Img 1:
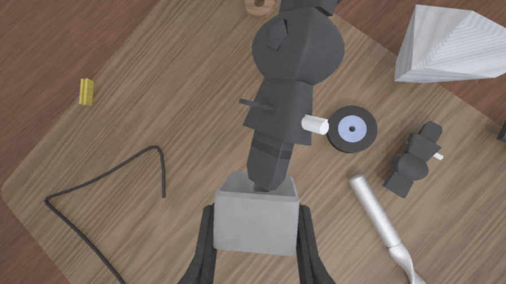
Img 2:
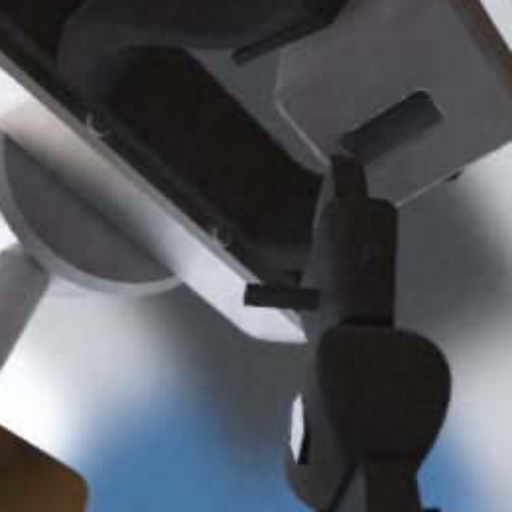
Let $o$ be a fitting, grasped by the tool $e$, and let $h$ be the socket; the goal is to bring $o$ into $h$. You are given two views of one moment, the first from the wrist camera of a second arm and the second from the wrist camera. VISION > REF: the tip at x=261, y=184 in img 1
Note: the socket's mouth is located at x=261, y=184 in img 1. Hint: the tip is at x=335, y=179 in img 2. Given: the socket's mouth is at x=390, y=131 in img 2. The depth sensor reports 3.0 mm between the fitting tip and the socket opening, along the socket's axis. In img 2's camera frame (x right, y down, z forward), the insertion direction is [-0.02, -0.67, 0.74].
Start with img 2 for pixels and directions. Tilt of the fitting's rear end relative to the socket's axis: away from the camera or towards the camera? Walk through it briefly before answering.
If it were straight, the fitting would be seen about 34° from end-on
It's seen about 44° from end-on
Its rear end leans 44 - 34 = 10° away from the camera, so its tip points towards the camera
So: away
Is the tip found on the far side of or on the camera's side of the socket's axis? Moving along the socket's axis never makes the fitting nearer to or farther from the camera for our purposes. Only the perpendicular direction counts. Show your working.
Img 2: tip at x=335, y=179, socket at x=390, y=131
Img 1: tip at x=261, y=184, socket at x=261, y=184
Let g be the gap along the axis, d the offset away from img 2's camera, and s the offset to the right in img 2
s ≈ -7.9 mm
In img 2 it looks 6.2 mm out along the axis: 0.52 g + 0.85 d + 0.05 s = 6.2
In img 1 it looks 0.1 mm out along the axis: 0.96 g - 0.17 d + 0.23 s = 0.1
Solving: g = 3.0 mm, d = 5.9 mm
So: far side
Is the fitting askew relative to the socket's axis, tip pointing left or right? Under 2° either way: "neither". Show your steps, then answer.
Tip at x=335, y=179
30 mm back along its center line: x=354, y=351
If it were straight, that would be at x=331, y=325
The difference has a component of 22.1 px right
At about 8.41 px/mm, that's 22.1 / 8.41 = 2.6 mm
Its rear end leans asin(2.6 / 30) = 5° that way, so its tip points left
So: left
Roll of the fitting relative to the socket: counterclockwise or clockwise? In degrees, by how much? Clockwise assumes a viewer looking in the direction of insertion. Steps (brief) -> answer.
Across its tip, its midline runs from x=324, y=178 to x=346, y=180
Matched to the socket, that would run from x=328, y=172 to x=342, y=185
So it's rolled about 42° counterclockwise
So: 42° counterclockwise
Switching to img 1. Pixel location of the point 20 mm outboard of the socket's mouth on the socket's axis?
x=264, y=125
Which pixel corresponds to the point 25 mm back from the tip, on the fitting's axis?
x=282, y=101
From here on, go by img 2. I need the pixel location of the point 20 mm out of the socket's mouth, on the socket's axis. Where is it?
x=395, y=217
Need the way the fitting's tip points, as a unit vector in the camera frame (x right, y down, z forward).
[-0.11, -0.78, 0.62]
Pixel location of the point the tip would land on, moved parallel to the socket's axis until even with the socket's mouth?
x=336, y=167
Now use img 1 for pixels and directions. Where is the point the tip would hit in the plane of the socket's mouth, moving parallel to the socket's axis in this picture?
x=260, y=193
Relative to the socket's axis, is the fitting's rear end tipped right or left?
right
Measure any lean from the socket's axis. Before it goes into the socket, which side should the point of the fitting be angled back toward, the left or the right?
It should be angled back toward the right.
